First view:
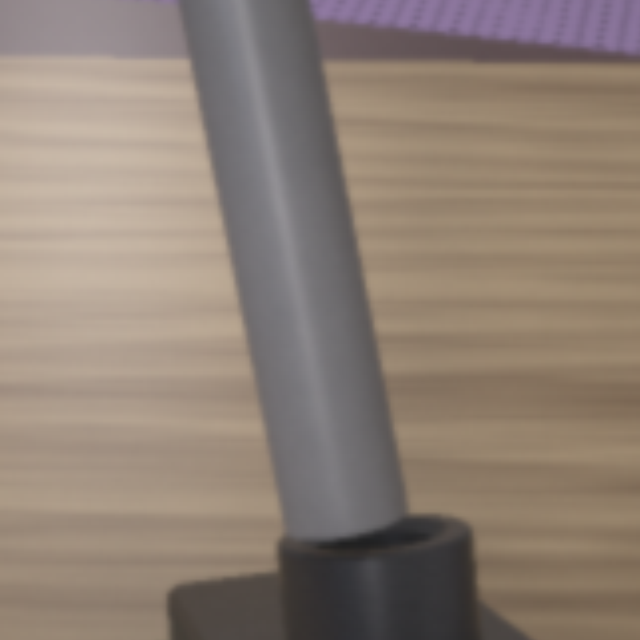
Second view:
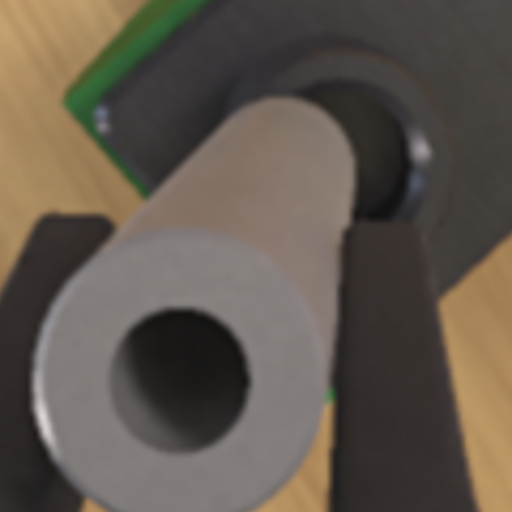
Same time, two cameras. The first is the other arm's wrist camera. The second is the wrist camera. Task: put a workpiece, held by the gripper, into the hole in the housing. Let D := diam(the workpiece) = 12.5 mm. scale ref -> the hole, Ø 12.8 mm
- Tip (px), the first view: (347, 519)
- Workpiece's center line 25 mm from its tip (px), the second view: (267, 200)
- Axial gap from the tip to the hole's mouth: 2.6 mm
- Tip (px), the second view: (280, 173)
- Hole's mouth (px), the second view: (340, 168)

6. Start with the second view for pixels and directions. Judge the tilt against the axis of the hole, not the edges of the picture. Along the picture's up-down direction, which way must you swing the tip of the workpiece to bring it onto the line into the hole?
Upward

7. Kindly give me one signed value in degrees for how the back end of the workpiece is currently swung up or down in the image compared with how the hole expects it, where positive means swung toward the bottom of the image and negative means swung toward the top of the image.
-4°
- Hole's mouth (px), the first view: (374, 533)
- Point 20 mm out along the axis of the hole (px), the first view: (357, 338)
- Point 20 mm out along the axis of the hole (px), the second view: (361, 206)
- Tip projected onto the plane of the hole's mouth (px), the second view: (279, 168)
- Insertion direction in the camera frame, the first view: [0.09, 0.99, 0.06]
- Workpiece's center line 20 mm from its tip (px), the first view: (308, 324)
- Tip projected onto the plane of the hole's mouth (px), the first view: (349, 545)

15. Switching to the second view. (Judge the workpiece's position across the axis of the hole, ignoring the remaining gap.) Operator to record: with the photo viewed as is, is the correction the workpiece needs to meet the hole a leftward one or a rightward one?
Rightward

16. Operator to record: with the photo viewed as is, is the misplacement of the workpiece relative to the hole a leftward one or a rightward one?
Leftward

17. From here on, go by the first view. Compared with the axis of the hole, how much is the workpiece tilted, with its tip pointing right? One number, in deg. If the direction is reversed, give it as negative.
+6

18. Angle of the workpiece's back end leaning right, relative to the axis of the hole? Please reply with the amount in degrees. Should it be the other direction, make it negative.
-6
